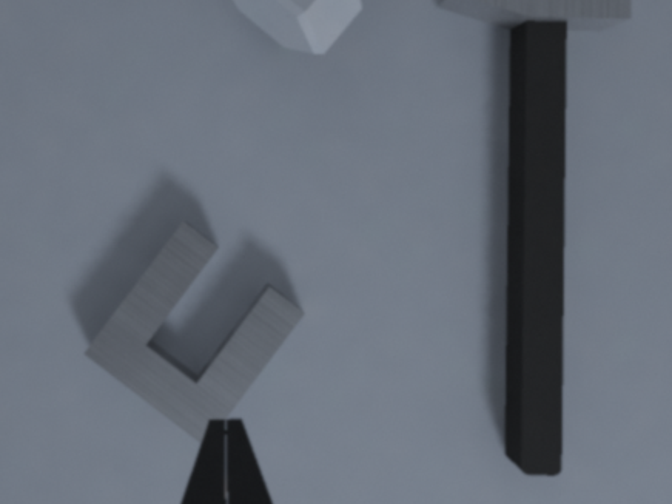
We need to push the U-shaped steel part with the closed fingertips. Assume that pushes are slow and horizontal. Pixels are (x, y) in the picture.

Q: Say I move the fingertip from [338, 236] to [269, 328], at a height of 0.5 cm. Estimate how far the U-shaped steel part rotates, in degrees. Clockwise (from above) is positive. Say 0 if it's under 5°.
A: 12
